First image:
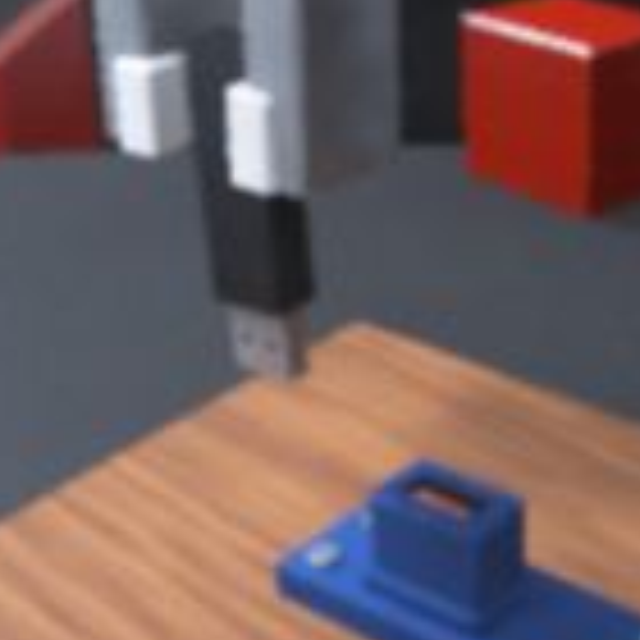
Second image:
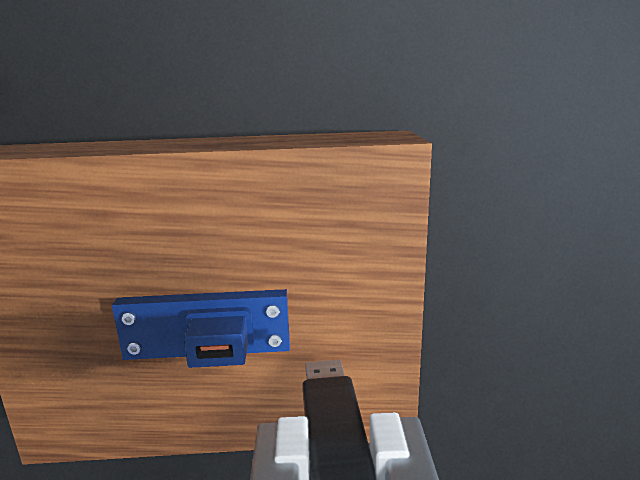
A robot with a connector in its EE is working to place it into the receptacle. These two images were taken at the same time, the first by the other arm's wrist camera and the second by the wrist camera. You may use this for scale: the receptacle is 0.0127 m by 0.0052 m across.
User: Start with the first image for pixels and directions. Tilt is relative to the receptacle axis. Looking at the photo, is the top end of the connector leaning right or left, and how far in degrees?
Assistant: Left, 2°

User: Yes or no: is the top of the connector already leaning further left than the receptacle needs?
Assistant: yes

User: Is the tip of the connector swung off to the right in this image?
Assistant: Yes.

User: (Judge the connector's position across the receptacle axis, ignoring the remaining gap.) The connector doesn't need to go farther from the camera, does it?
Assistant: No, it doesn't.

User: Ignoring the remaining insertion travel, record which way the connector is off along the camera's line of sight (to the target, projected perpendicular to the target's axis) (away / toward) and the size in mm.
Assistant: Away, 28.2 mm

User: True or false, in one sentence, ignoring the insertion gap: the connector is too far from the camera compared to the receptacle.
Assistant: True, it is too far from the camera.

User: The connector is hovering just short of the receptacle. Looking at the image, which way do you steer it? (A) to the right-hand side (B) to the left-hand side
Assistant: A

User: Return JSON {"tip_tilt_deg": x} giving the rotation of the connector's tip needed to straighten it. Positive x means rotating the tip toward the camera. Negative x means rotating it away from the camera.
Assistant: {"tip_tilt_deg": -2}

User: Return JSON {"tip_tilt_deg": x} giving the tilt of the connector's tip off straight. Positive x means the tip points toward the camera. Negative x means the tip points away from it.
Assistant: {"tip_tilt_deg": 2}

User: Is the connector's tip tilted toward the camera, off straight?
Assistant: Yes.
